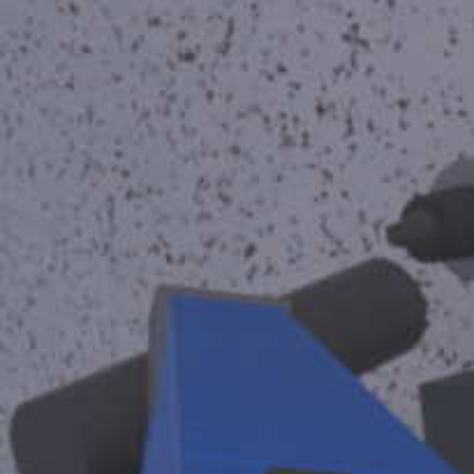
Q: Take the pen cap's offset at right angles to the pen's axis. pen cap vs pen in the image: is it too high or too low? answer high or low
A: low
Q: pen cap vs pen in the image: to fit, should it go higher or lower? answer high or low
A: high
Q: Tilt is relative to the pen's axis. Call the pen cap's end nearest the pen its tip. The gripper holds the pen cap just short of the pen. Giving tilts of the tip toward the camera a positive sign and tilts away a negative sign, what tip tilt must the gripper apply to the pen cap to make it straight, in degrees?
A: +6°
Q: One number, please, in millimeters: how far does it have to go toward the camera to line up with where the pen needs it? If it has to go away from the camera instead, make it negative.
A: +0.9 mm
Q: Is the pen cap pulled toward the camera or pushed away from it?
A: pushed
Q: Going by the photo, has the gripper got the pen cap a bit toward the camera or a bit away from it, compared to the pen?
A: A bit away from the camera, 0.9 mm.
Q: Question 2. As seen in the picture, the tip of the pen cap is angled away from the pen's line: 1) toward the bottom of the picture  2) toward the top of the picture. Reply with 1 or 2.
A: 2
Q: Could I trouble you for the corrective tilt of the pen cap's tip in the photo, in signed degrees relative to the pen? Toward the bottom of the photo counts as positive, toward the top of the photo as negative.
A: +7°
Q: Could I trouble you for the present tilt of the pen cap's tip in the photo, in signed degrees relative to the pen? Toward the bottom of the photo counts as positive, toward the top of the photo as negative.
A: -7°
